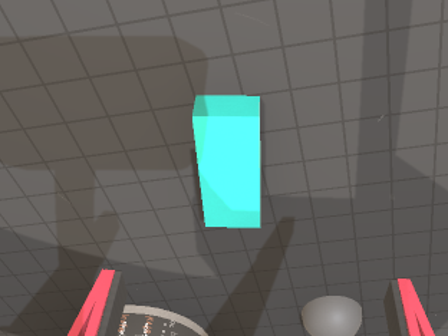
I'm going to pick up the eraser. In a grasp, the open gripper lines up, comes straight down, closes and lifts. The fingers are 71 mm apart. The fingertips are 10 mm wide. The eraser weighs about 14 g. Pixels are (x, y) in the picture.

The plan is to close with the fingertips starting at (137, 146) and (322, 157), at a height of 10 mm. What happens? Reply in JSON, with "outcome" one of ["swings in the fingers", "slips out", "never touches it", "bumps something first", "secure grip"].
{"outcome": "secure grip"}
